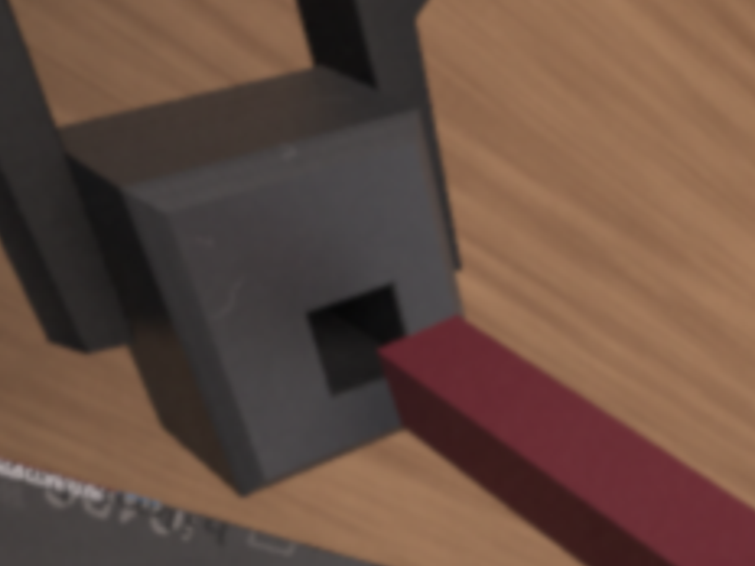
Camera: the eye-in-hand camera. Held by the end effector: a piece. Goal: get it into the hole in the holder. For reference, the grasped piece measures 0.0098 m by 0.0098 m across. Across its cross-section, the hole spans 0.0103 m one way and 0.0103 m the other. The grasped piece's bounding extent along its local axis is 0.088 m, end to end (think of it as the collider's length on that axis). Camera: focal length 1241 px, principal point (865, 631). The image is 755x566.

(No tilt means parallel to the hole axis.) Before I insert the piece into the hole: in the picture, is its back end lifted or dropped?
Dropped
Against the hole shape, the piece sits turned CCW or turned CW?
CCW
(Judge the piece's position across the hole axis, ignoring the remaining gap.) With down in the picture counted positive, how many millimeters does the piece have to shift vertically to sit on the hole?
1.3 mm
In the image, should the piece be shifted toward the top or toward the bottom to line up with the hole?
Toward the bottom
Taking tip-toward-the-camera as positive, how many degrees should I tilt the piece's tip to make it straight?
-2 degrees
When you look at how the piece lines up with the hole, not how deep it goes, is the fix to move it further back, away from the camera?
No
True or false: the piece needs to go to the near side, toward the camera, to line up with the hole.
True
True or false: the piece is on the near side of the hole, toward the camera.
False
